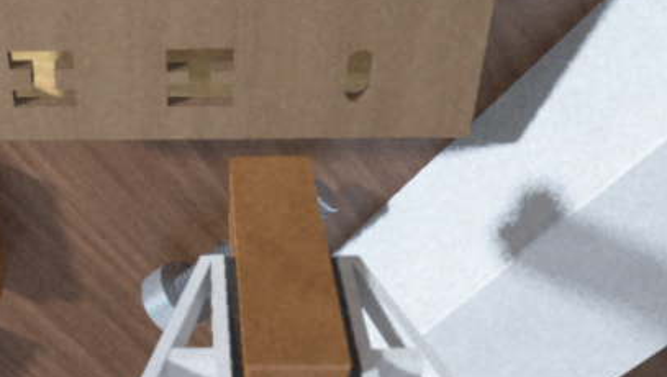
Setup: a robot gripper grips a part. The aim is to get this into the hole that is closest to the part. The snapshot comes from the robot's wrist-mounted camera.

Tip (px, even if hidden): (267, 186)
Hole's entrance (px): (200, 78)
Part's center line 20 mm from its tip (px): (278, 267)
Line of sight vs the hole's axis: 31 degrees
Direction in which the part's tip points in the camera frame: [0.02, -0.52, 0.85]
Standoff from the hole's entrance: 40.2 mm
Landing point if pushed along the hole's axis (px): (252, 68)

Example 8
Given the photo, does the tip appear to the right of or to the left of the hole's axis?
Right

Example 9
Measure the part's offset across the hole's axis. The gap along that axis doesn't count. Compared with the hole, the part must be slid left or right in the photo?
Left

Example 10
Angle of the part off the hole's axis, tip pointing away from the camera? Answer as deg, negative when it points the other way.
0

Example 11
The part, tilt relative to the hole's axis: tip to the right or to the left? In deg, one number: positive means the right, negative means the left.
0

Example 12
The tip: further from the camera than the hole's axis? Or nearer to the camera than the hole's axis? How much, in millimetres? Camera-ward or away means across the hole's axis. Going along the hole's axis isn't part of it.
1.4 mm nearer

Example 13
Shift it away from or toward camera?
Away

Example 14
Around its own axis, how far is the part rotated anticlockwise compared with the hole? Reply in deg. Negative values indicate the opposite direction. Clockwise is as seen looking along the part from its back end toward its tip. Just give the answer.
0
